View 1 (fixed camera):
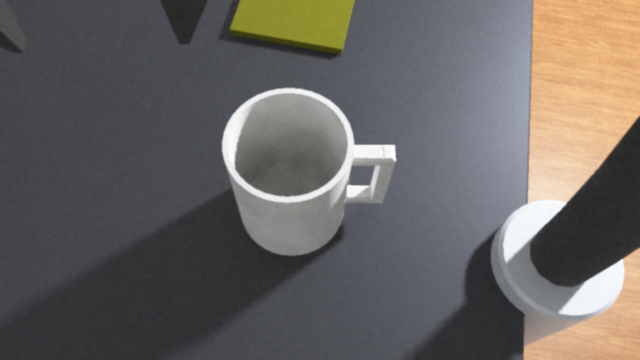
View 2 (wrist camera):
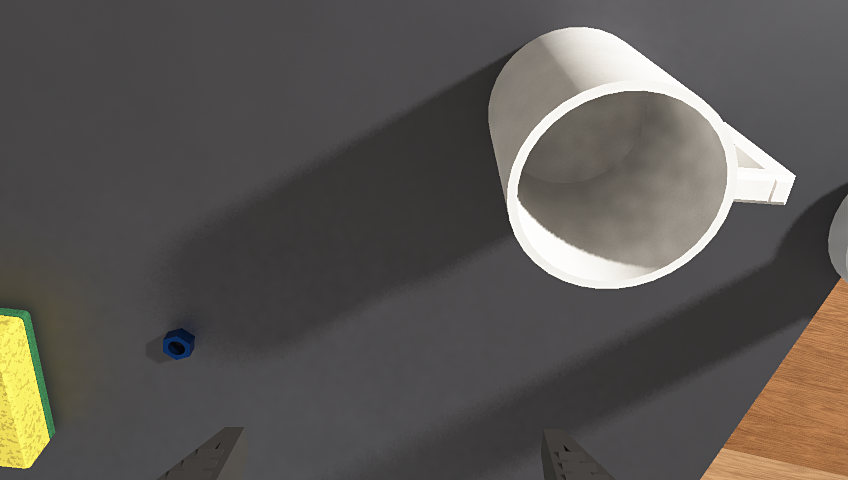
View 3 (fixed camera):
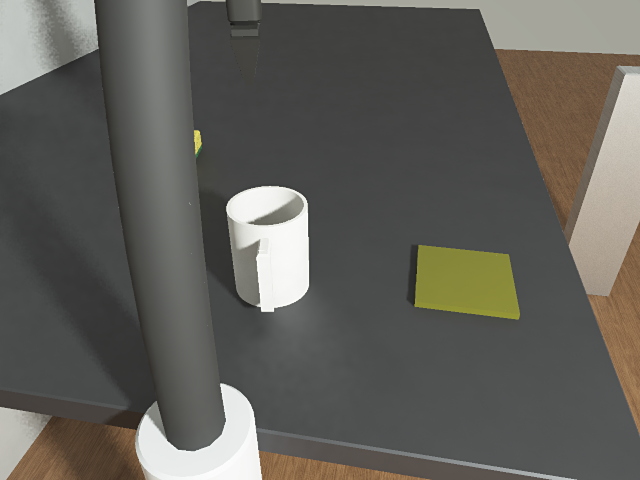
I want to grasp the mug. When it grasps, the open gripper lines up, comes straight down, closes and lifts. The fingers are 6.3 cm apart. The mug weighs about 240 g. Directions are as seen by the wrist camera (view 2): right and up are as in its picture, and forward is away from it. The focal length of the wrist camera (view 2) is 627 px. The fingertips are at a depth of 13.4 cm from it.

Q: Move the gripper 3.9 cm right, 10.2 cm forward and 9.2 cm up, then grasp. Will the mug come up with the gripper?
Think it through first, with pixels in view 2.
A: Open fingertips: (425, 109) and (594, 108)
Their height above the table: 7.4 cm
Way in: clear.
The fingers overlap it by 2.6 cm from their tips.
Width at the pads: 0.8 cm
Once gripped, the pads press on it about 10° from head-on.
Weight: about 240 g
Center of mass: (601, 141), 4.3 cm horizontally from the middle of where it's gripped
The pads can hold that.
Answer: Yes
